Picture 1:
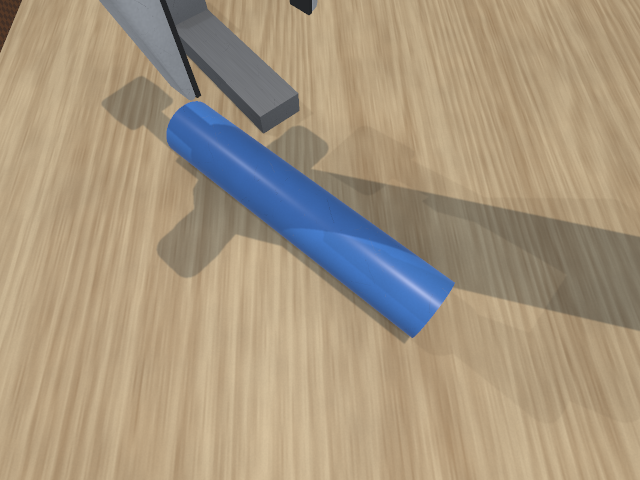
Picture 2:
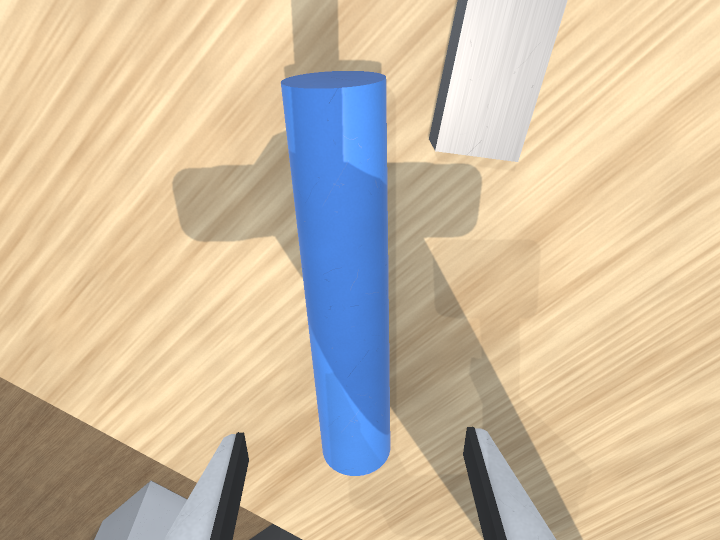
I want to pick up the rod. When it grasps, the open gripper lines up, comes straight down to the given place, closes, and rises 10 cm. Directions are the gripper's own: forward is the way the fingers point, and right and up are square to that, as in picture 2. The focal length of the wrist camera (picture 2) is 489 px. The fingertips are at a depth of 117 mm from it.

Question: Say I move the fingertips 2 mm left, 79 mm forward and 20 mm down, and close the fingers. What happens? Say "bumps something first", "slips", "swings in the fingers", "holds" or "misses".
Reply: slips

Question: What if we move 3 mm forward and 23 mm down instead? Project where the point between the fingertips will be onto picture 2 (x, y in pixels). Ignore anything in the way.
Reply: (357, 492)

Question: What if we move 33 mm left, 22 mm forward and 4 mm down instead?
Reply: (236, 391)

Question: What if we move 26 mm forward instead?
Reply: (354, 368)

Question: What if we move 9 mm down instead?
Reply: (356, 467)

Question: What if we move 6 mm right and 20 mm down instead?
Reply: (382, 494)

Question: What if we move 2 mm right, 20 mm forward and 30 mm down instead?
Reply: (364, 456)

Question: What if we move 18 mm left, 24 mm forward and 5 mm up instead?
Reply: (289, 360)

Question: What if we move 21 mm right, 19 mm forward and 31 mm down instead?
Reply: (426, 462)
